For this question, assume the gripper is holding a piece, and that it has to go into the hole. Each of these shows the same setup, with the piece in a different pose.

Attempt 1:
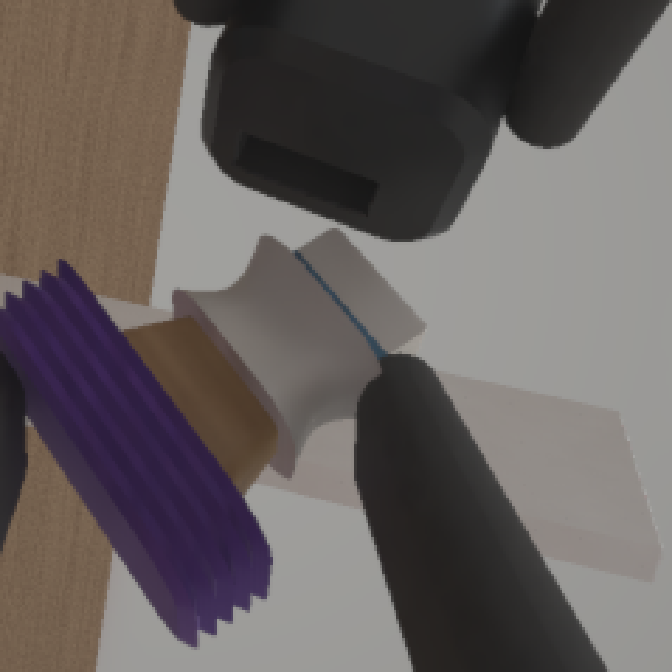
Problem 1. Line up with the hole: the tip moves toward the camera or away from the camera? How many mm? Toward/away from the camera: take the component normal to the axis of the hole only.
5.8 mm toward

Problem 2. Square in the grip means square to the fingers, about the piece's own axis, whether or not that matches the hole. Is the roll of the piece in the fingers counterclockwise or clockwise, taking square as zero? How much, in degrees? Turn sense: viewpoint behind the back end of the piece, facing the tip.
3° counterclockwise

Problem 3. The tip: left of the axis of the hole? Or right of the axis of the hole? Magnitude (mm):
13.6 mm right

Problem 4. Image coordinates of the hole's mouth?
[303, 174]

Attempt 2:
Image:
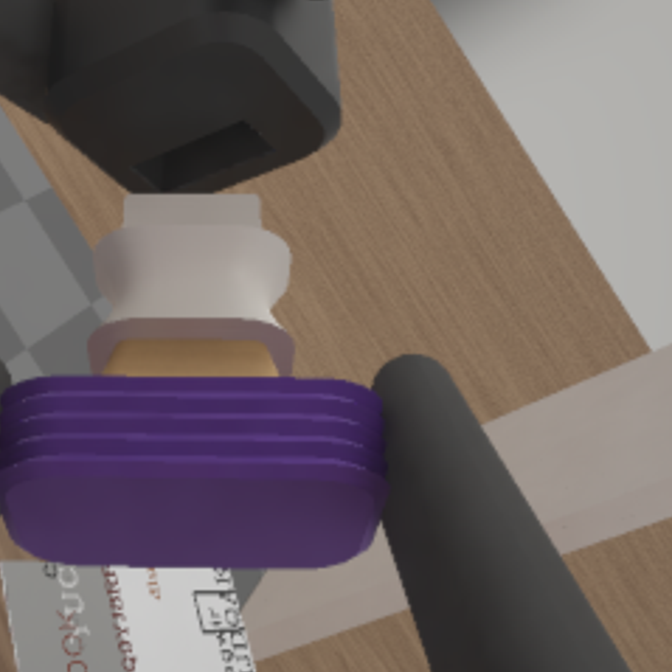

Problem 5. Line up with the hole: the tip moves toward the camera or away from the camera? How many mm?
1.9 mm toward

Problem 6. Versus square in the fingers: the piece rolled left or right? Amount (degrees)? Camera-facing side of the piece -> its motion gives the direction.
1° left

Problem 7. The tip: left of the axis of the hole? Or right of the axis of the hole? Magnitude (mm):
1.2 mm left

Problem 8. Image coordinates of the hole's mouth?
[201, 159]

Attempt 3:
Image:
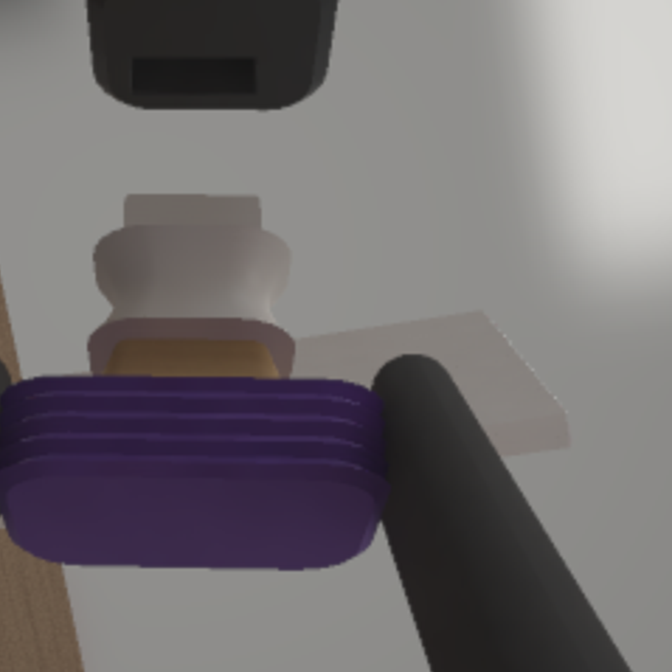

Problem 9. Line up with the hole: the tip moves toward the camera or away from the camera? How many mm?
0.0 mm

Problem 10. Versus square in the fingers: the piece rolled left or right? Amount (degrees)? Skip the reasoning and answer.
0°

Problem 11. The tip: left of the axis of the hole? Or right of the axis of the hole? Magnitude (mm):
0.0 mm

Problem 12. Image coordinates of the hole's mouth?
[193, 76]

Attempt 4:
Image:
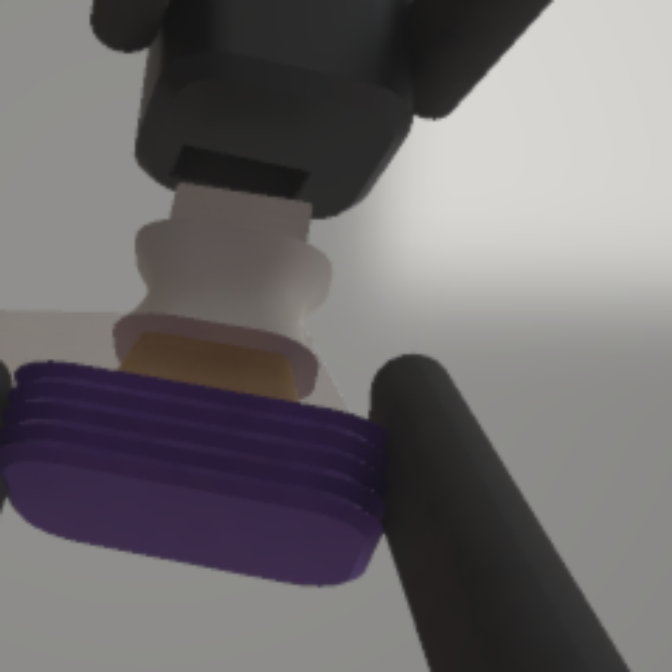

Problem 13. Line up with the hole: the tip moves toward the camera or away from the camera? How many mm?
4.8 mm away

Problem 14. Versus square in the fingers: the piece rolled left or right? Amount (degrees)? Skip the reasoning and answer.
0°

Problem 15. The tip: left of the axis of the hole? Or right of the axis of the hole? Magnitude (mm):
1.0 mm right

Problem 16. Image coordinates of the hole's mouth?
[239, 174]

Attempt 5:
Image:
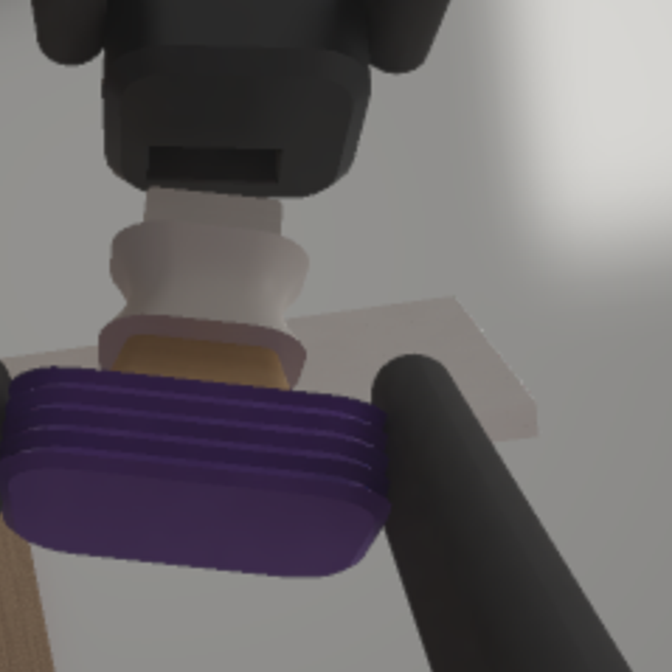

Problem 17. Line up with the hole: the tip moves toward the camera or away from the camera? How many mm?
0.0 mm

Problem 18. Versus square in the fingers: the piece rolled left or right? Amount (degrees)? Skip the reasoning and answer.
4° right

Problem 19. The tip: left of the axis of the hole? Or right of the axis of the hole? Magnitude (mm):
0.0 mm

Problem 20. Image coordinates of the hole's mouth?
[212, 165]

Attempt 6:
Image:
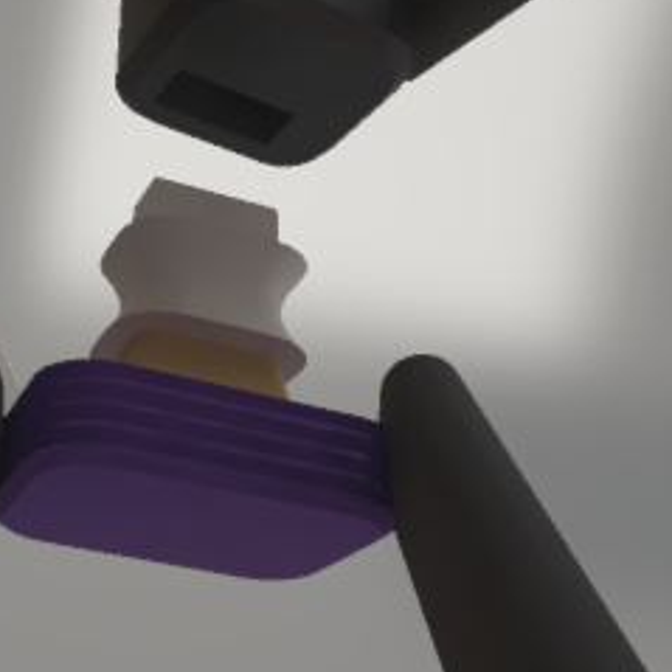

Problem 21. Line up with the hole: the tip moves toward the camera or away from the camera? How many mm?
4.1 mm toward

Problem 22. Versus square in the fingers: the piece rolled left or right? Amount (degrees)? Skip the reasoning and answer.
21° right

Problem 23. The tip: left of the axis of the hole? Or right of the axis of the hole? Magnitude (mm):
2.3 mm left

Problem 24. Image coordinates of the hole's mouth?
[223, 109]

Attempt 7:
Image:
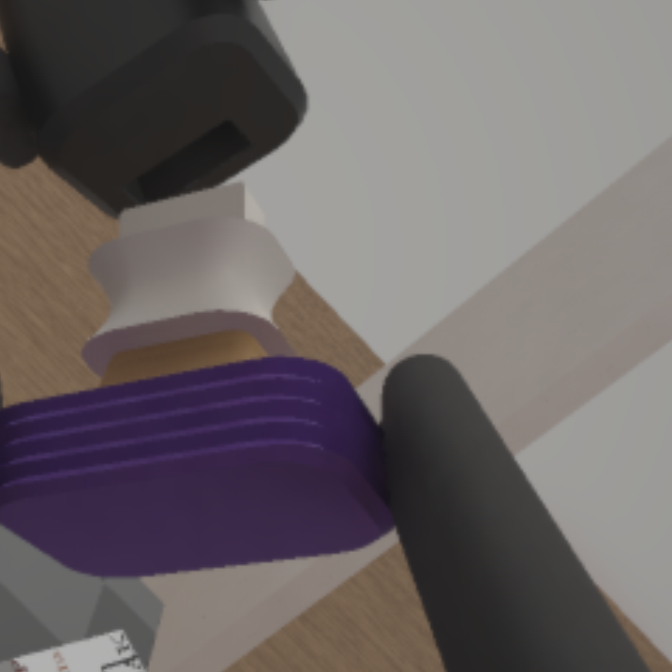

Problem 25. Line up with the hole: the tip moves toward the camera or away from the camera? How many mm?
4.5 mm away

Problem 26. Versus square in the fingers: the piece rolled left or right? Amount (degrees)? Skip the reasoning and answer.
23° left

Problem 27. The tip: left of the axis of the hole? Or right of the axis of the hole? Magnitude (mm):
1.6 mm left

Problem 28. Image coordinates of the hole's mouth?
[187, 167]

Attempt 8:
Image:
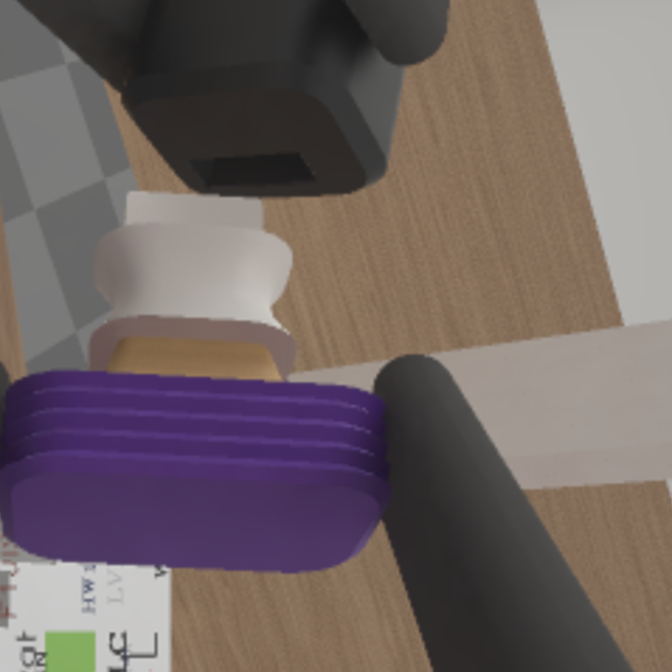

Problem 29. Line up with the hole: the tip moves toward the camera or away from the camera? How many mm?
10.3 mm away

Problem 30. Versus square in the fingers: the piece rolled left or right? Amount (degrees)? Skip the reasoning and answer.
5° right

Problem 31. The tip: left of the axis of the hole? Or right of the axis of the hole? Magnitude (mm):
6.4 mm left

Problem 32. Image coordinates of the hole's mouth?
[250, 171]
